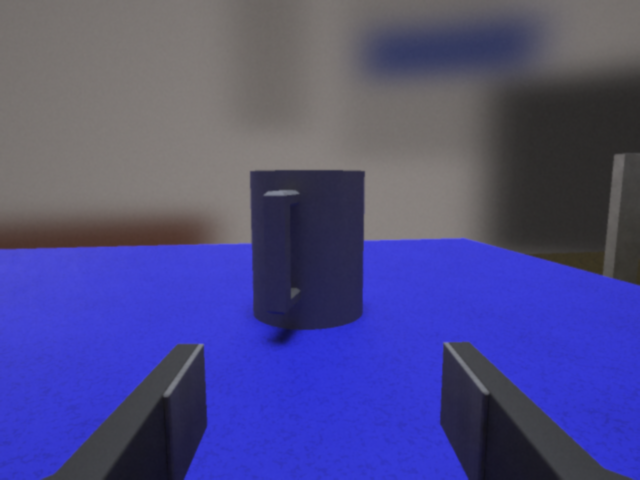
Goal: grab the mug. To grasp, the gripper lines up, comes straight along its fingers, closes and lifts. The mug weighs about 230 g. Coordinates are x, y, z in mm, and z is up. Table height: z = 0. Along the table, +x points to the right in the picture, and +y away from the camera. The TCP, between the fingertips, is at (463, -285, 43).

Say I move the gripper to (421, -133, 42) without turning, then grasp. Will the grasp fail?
No
